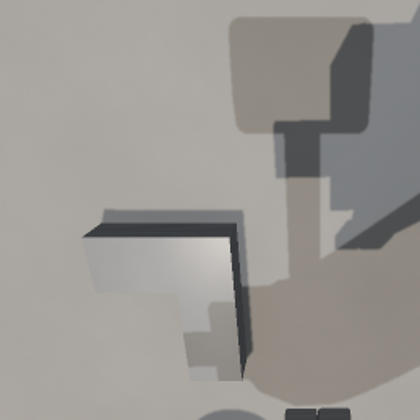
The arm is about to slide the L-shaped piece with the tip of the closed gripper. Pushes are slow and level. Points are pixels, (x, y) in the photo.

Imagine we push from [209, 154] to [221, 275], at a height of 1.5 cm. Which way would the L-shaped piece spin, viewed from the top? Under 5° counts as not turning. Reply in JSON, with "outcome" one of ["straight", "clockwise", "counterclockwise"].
{"outcome": "clockwise"}
